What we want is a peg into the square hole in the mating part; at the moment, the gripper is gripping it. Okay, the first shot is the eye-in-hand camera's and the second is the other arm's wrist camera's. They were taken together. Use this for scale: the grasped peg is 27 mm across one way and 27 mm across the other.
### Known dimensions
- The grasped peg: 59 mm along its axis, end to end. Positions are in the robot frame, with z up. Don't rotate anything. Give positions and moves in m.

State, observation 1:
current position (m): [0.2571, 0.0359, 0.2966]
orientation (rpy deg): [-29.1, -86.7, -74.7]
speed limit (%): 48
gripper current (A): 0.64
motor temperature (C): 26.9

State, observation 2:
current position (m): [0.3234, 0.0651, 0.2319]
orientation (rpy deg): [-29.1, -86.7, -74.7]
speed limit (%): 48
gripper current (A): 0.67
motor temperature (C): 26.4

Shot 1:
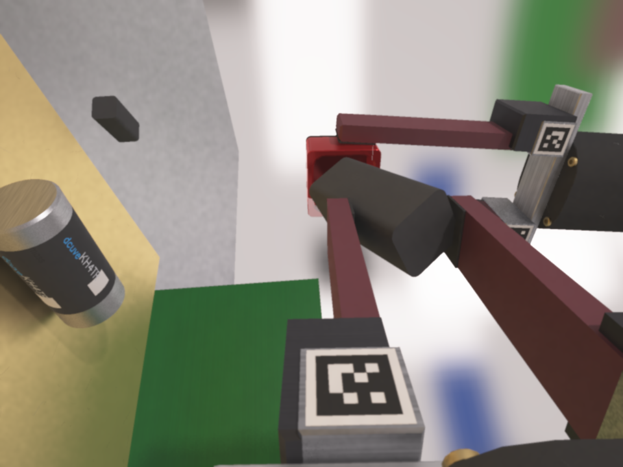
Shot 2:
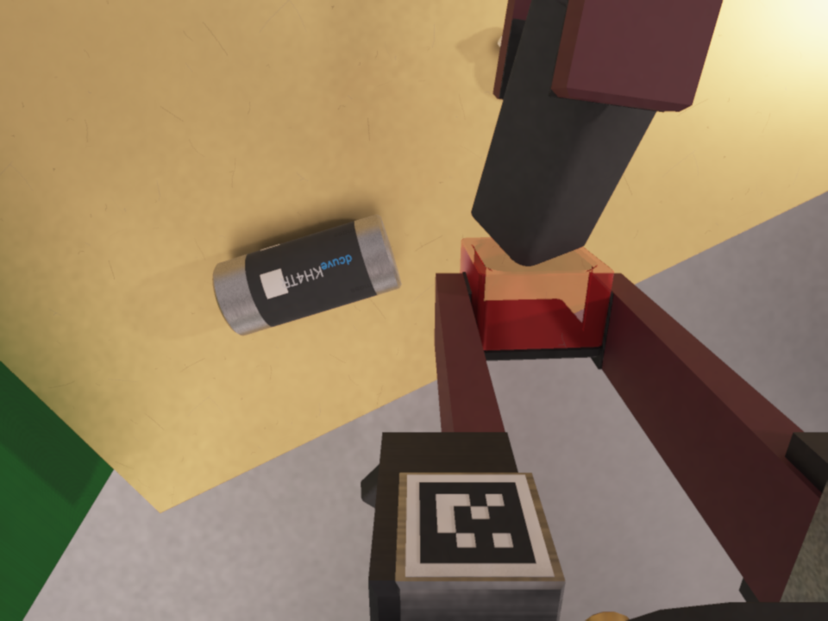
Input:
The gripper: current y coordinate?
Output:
0.0651 m
